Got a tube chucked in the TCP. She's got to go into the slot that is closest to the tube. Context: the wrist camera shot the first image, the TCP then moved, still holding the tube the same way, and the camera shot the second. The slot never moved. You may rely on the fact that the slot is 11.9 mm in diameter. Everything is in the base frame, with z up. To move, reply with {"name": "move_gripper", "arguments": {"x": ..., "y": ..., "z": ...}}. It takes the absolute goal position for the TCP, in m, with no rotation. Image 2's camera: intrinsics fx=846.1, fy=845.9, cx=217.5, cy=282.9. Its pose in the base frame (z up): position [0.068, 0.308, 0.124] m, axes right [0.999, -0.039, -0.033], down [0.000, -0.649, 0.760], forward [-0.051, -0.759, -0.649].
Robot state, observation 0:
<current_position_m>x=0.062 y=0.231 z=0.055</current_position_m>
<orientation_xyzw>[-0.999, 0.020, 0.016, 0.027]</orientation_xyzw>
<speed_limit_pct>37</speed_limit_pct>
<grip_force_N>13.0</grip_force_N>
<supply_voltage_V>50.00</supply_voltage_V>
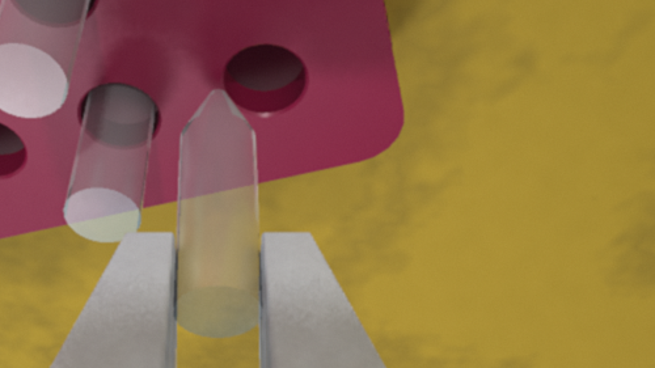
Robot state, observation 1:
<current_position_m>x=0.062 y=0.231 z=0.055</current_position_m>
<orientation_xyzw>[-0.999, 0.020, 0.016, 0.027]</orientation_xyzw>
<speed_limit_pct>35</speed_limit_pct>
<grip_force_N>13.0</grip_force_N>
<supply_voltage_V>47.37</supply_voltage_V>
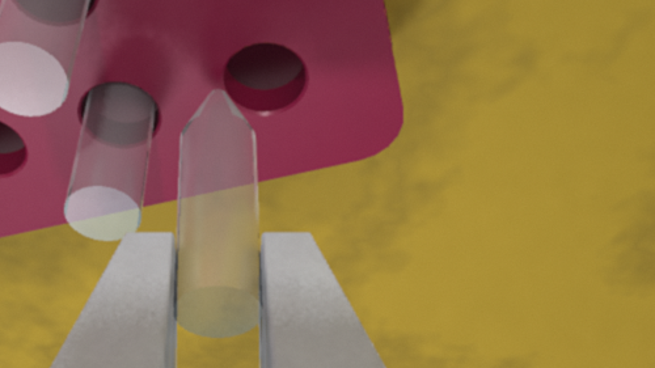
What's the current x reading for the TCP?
0.062 m

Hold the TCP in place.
{"name": "move_gripper", "arguments": {"x": 0.062, "y": 0.231, "z": 0.055}}
